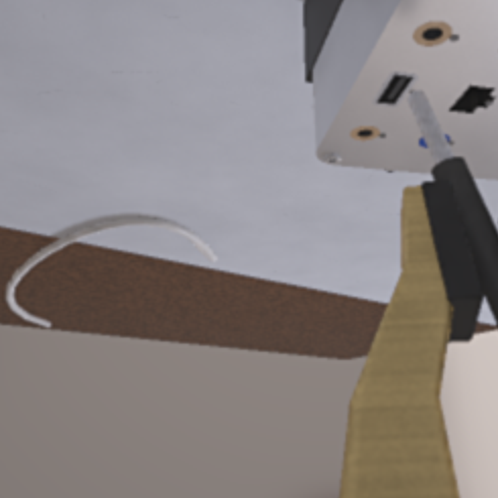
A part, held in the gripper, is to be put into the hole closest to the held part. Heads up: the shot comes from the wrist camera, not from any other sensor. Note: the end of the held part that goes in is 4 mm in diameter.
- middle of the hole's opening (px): [432, 34]
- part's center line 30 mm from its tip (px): [471, 219]
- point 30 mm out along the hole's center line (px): [450, 161]
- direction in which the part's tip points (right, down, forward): [-0.29, -0.85, 0.45]
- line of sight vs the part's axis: 59 deg
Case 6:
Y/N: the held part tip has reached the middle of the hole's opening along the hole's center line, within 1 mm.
no
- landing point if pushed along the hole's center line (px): [409, 50]
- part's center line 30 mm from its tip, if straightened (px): [431, 228]
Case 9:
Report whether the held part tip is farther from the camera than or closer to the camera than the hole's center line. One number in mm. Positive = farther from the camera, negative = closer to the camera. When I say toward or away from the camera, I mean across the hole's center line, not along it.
4
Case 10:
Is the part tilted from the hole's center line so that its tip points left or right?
left
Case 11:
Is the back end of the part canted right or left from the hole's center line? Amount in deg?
right, 15 deg
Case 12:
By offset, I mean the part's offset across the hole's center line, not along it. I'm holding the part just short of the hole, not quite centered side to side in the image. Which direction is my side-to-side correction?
Rightward.
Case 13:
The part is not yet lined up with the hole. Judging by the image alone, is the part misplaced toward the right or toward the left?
Toward the left
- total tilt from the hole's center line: 15 deg
